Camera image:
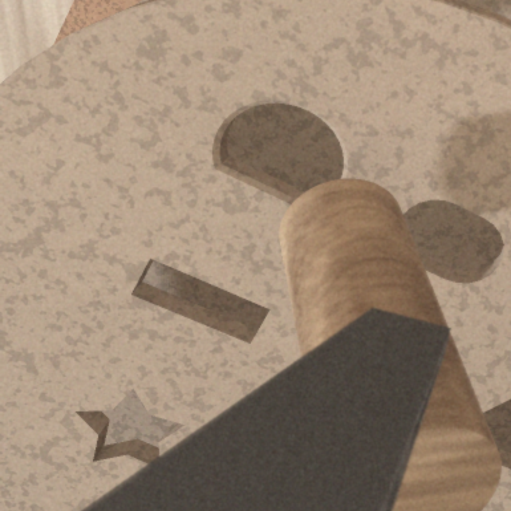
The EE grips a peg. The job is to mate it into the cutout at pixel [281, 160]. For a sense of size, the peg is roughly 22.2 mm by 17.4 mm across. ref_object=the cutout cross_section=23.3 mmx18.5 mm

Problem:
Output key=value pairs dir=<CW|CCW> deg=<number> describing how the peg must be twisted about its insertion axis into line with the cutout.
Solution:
dir=CW deg=16
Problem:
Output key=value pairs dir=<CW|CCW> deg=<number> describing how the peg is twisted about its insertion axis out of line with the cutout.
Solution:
dir=CCW deg=16
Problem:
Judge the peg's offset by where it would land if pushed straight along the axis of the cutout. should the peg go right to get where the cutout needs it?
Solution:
no
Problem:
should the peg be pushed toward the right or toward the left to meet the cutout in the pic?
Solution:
toward the left
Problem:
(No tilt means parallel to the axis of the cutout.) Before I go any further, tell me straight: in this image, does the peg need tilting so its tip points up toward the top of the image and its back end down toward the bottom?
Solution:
No
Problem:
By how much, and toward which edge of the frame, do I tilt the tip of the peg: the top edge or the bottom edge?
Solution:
8° toward the bottom edge
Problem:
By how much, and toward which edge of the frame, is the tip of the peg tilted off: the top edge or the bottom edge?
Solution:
8° toward the top edge
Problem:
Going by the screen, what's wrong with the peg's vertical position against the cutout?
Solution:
It's low
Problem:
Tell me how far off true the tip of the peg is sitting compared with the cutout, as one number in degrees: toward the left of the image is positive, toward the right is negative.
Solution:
20°
